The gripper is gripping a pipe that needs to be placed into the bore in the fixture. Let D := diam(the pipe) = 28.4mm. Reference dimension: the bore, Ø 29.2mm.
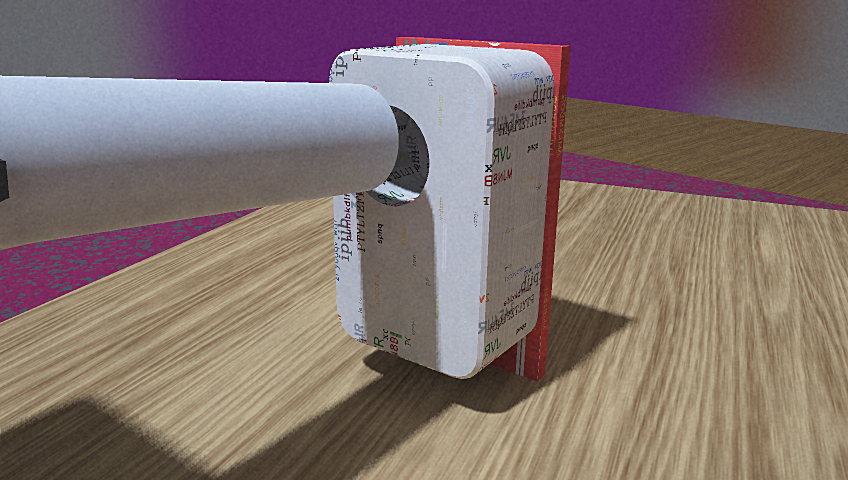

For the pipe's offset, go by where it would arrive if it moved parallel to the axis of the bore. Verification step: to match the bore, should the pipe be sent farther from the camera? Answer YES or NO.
YES
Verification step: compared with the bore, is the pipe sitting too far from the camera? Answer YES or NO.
NO
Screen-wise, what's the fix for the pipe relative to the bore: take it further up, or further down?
Take it further down on the screen.
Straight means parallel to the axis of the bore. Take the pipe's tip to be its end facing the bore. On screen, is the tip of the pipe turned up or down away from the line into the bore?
down
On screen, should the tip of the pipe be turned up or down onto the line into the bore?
up
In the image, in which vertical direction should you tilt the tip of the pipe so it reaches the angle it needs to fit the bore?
Up
